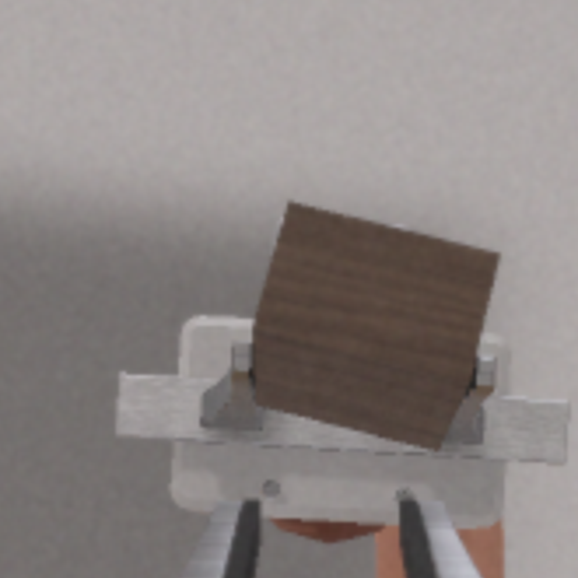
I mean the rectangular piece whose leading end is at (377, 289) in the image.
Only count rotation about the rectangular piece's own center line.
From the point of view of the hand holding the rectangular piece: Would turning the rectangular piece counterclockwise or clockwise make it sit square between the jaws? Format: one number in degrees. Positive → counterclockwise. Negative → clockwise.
-11
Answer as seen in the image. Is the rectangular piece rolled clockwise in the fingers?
Yes
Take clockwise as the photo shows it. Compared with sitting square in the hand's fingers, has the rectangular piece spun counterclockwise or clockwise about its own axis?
Clockwise
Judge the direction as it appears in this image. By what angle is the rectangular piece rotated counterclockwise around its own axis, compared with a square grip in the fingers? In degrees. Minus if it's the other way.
-11
